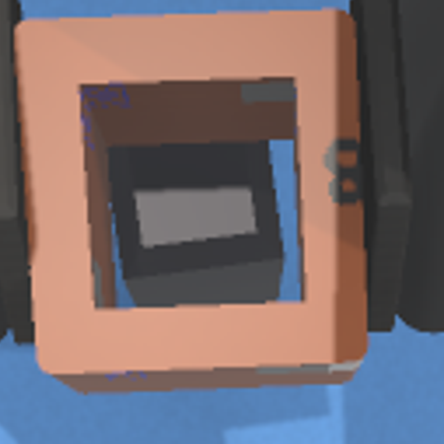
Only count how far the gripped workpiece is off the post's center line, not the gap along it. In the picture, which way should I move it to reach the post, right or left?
left

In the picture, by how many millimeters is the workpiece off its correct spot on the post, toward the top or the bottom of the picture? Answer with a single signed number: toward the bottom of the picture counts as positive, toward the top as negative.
+3.7 mm

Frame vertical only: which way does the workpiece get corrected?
Toward the top

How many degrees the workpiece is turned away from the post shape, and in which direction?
5° clockwise

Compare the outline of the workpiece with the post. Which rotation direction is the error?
Clockwise

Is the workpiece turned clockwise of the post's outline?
Yes.
